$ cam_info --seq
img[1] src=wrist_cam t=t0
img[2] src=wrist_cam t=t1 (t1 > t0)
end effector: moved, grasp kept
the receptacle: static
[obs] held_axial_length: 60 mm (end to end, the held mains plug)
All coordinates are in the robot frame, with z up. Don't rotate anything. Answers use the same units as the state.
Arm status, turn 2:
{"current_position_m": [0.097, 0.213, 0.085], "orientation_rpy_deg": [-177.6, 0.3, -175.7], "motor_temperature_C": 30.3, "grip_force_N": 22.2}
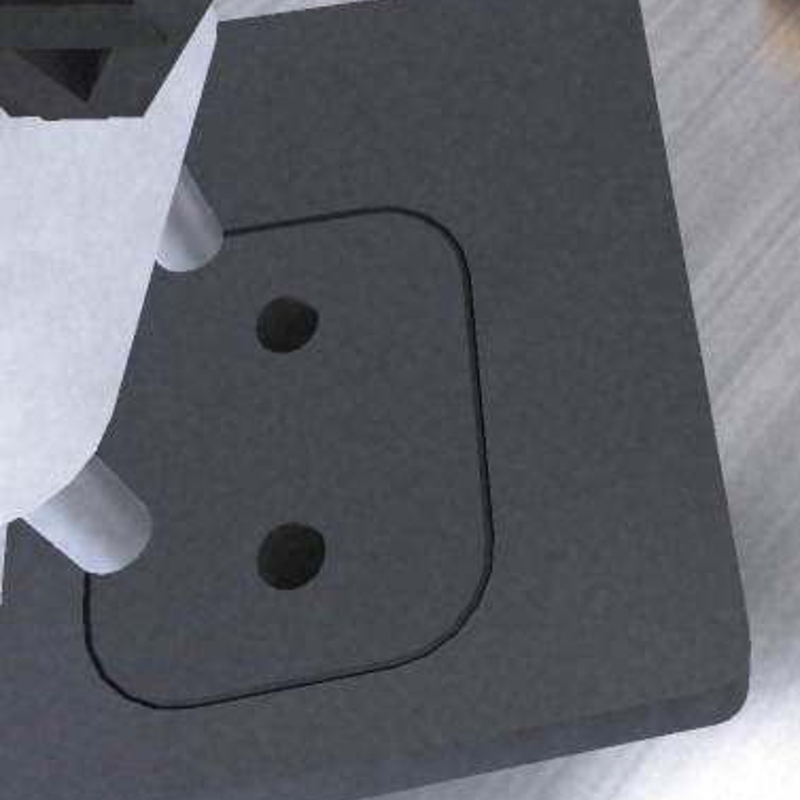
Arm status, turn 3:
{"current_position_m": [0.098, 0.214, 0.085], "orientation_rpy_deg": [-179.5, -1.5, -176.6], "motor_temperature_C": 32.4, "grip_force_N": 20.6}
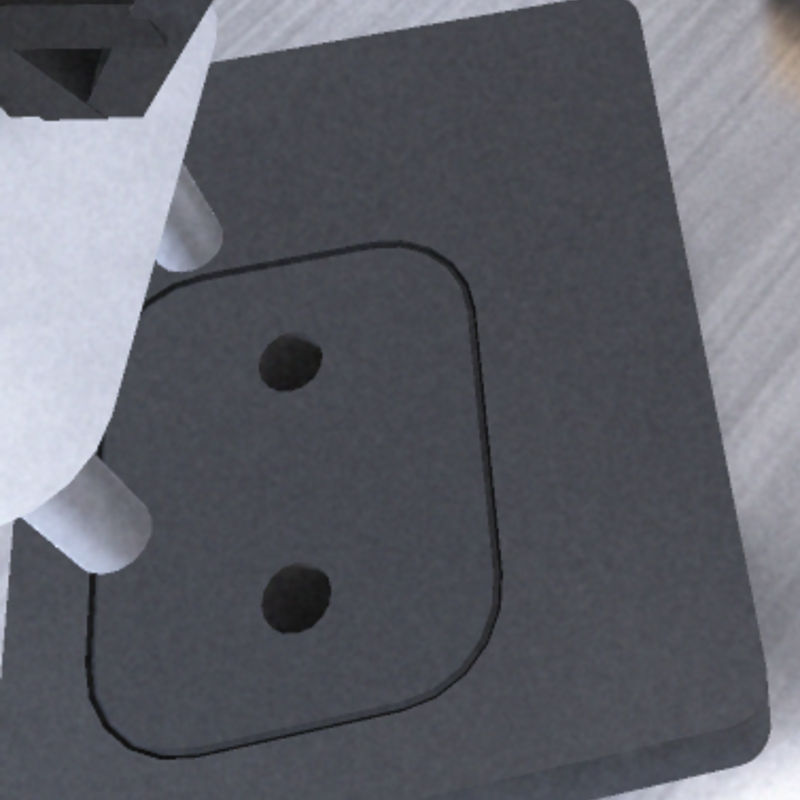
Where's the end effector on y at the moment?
0.214

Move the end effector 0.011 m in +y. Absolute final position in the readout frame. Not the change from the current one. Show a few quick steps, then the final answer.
Now at [0.098, 0.214, 0.085]
Move by [0.000, 0.011, 0.000]
x: 0.098 + 0.000 = 0.098
y: 0.214 + 0.011 = 0.225
z: 0.085 + 0.000 = 0.085
Final answer: [0.098, 0.225, 0.085]

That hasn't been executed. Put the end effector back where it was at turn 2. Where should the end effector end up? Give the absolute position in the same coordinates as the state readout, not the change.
[0.097, 0.213, 0.085]
